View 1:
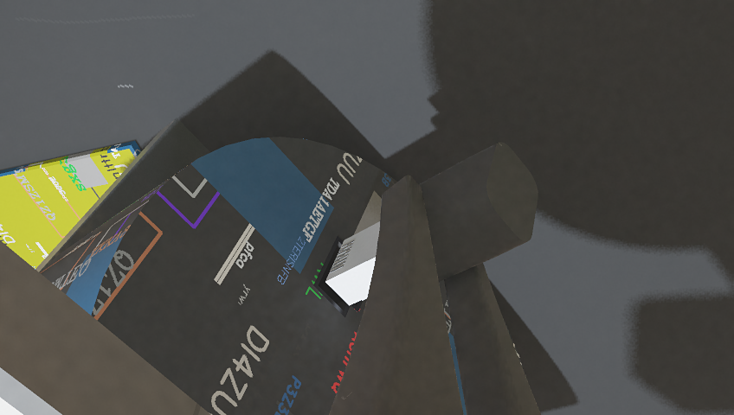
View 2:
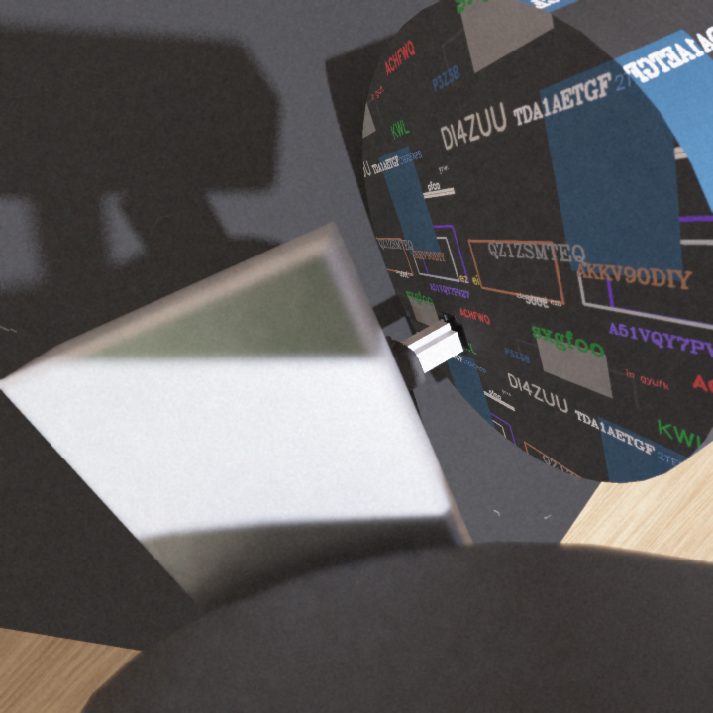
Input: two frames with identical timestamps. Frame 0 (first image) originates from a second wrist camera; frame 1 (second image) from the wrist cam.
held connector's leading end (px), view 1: (345, 272)
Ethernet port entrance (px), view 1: (341, 275)
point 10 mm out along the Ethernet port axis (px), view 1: (380, 258)
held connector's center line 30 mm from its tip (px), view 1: (474, 209)
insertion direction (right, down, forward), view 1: [-0.72, 0.37, 0.59]
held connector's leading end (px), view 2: (450, 336)
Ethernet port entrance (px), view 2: (453, 332)
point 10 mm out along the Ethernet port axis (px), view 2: (427, 346)
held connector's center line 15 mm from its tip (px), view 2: (409, 359)
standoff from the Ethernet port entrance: 1.9 mm
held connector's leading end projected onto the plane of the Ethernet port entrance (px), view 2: (455, 333)
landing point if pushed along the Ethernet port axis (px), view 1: (338, 275)
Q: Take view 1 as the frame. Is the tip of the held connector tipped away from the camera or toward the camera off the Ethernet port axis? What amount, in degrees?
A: 0 degrees
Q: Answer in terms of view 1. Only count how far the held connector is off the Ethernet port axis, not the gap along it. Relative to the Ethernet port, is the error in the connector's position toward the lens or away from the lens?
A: Toward the lens
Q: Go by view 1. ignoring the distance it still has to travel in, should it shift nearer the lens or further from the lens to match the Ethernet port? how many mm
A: further from the lens, 0.7 mm
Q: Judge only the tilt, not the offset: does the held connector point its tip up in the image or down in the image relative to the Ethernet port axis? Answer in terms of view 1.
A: down
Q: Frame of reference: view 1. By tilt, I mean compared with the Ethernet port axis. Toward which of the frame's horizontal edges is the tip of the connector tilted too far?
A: Toward the bottom edge
